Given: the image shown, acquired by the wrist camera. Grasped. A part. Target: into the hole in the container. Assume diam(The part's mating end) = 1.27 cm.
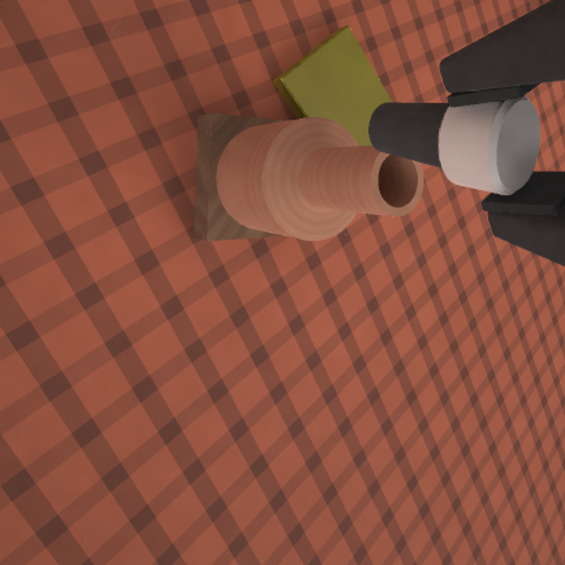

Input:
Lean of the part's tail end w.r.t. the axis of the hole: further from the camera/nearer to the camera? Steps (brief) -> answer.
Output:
If it were straight, the part would be seen about 42° from end-on
It's seen about 48° from end-on
Its tail end leans 48 - 42 = 6° further from the camera, so its tip points nearer to the camera
=> further

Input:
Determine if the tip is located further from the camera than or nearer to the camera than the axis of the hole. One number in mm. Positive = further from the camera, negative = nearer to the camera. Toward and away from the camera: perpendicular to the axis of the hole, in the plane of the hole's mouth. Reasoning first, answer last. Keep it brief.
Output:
Tip at (386, 127), hole at (398, 179)
Gap along the axis ≈ 6.8 mm
Pushed straight in, it lands at (366, 129)
Its miss has a component of 30.4 px nearer to the camera
Scale that way ≈ 3.17 px/mm
Offset = 30.4 / 3.17 = 9.6 mm
=> -9.6

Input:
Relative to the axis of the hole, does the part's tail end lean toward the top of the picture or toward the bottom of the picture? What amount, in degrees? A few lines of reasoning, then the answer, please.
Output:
Tip at (386, 127)
30 mm back along its center line: (513, 144)
If it were straight, that would be at (505, 114)
The difference has a component of 29.8 px toward the bottom of the picture
At about 5.85 px/mm, that's 29.8 / 5.85 = 5.1 mm
Its tail end leans asin(5.1 / 30) = 10° that way, so its tip points toward the top of the picture
=> 10 degrees down
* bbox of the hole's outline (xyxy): [378, 152, 417, 207]
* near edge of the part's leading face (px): (368, 127)
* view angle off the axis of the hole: 44 degrees
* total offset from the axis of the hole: 15.4 mm
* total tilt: 11 degrees
